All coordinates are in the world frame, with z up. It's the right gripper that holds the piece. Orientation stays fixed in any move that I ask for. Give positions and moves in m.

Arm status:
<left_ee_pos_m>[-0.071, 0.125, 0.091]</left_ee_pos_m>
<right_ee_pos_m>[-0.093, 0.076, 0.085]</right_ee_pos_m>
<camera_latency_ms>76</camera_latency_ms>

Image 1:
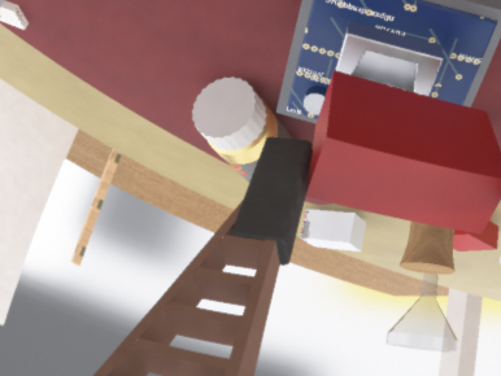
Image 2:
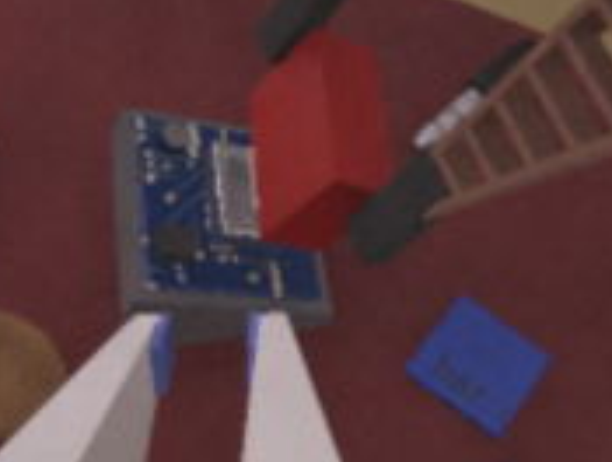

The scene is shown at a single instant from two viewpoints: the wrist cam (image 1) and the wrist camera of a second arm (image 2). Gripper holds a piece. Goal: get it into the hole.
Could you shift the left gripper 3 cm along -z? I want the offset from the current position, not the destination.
[0.000, 0.000, -0.030]
